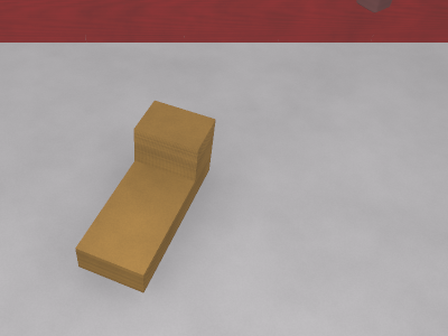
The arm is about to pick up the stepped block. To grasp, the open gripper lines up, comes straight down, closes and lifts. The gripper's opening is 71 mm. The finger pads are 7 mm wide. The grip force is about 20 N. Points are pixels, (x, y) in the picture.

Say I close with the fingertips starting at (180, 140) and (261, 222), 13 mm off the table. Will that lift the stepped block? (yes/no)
no
